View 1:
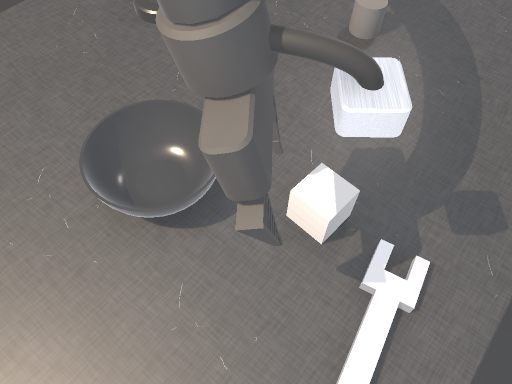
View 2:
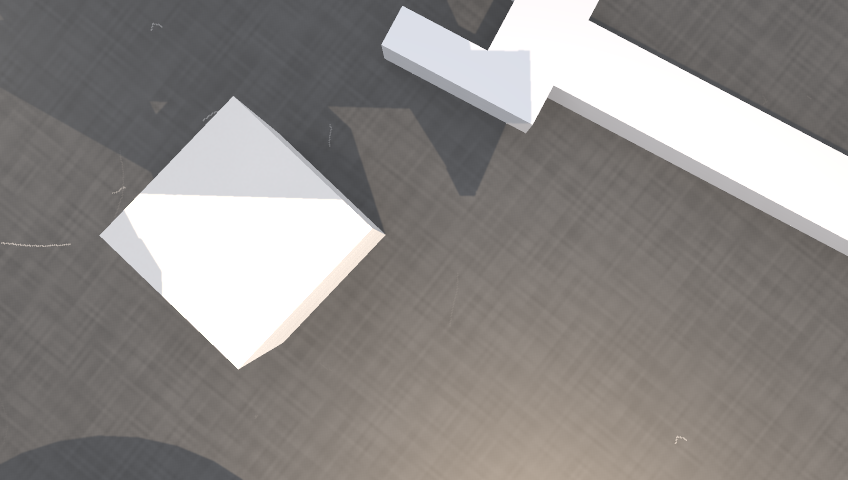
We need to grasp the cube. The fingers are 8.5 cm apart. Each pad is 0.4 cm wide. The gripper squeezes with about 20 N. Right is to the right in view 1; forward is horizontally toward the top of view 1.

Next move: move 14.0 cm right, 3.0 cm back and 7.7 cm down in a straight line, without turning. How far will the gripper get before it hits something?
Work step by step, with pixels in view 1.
Path of the gripper's tip: (278, 194) to (419, 265)
Height above the table: 9.9 cm to 2.1 cm
Nothing is in the way.
Answer: All the way
